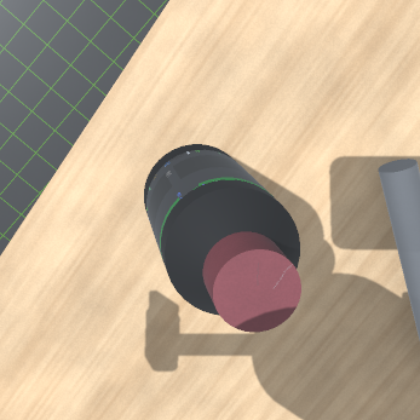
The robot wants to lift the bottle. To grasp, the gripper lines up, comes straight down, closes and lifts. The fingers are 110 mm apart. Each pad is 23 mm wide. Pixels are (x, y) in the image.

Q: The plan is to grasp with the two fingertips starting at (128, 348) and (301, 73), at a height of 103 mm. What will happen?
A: It slips out as the fingers close.
